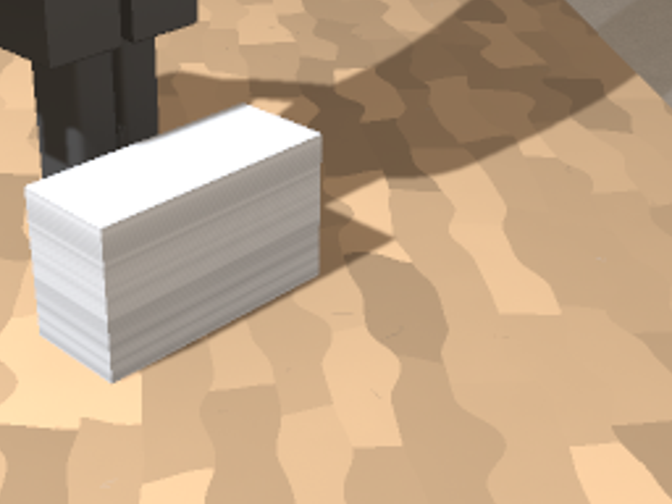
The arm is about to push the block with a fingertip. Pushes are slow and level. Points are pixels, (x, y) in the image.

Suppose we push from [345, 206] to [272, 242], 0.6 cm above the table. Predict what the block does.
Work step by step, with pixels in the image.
In the image, it goes mostly left.
The center of mass is at [181, 233]. Projected to the push's height, it's at [183, 285].
The push's line passes through the center of mass.
Pushing left, through the center of mass, slides it with almost no turn.
Answer: It slides along with almost no turn.
